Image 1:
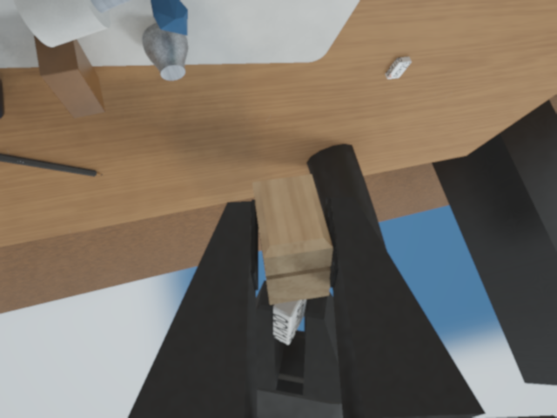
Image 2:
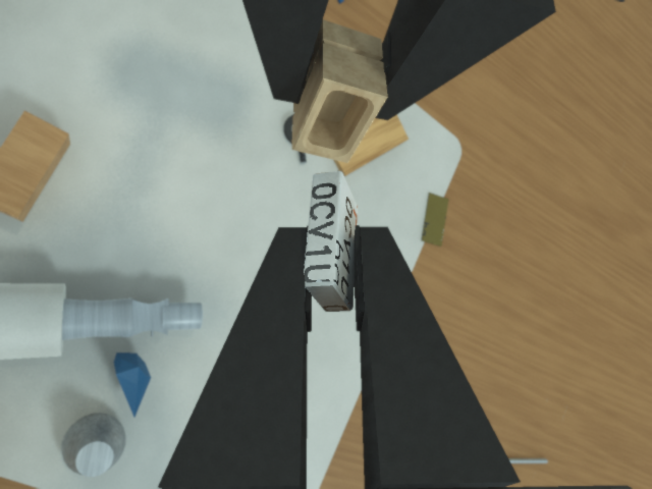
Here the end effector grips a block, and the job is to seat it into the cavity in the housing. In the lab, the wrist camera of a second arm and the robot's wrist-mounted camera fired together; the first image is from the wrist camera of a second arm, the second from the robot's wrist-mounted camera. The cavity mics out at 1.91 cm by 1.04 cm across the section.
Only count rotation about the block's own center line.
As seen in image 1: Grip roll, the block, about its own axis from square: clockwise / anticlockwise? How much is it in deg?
17 degrees clockwise

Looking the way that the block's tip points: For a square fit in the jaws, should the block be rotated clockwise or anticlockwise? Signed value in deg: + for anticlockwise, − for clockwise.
-17
